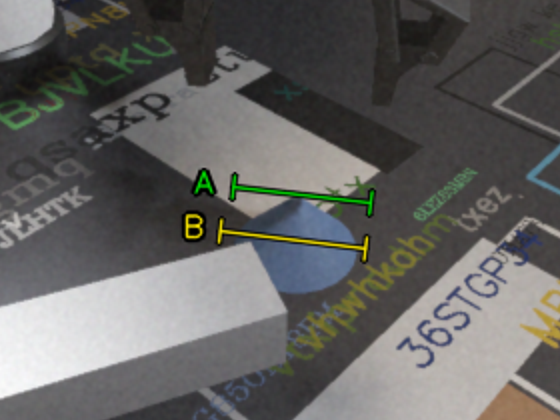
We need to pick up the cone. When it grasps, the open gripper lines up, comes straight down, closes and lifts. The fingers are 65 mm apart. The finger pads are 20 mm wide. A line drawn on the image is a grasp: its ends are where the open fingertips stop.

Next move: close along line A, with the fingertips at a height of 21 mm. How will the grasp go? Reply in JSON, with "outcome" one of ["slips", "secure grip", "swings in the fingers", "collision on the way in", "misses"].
{"outcome": "slips"}
